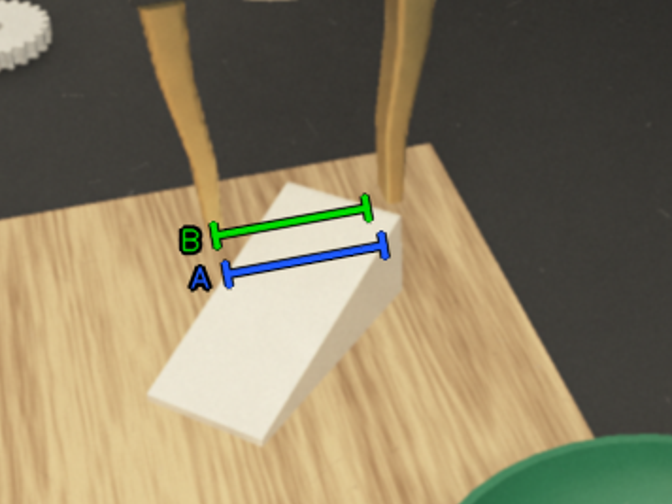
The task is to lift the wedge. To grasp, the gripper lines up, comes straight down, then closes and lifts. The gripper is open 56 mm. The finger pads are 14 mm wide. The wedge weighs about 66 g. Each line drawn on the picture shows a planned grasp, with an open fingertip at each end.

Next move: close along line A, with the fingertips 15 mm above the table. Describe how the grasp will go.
A finger hits the wedge on the way in.
